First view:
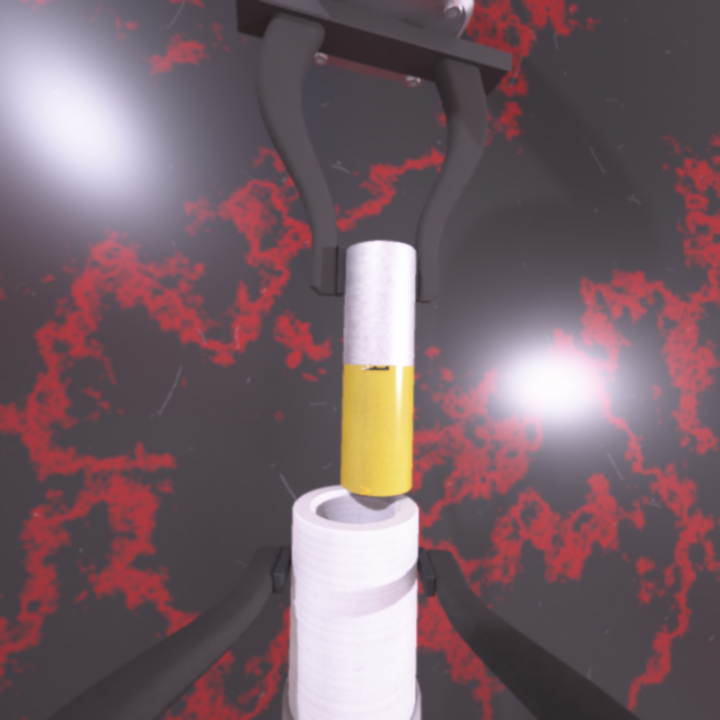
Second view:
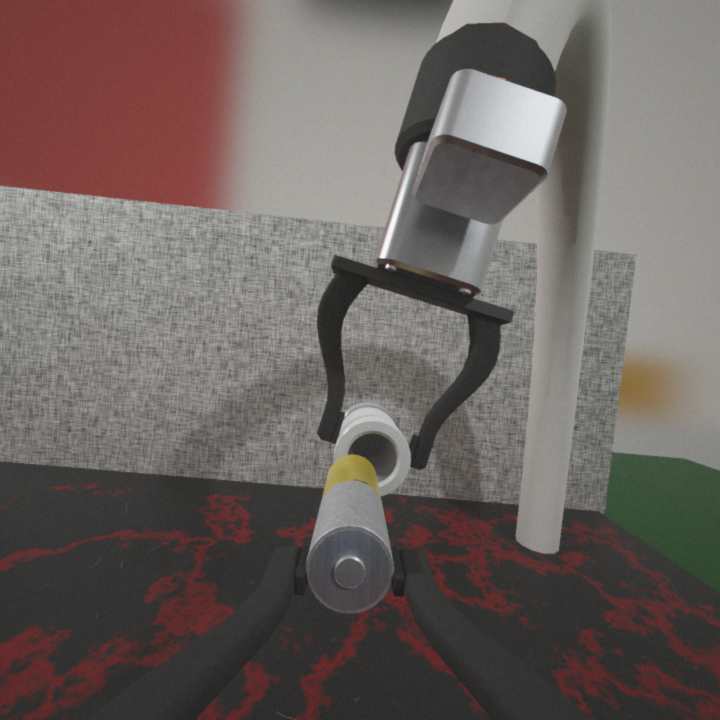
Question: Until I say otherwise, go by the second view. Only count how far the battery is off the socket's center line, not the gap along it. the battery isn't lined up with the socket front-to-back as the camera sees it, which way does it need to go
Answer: forward, toward the camera
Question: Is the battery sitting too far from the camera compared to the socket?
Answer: Yes
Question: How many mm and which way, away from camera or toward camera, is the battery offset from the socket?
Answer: 7 mm away from the camera.
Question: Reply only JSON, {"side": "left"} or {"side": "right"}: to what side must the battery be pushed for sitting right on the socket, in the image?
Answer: {"side": "right"}
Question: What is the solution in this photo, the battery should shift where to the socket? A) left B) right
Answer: B
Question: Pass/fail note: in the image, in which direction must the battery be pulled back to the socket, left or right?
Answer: Right
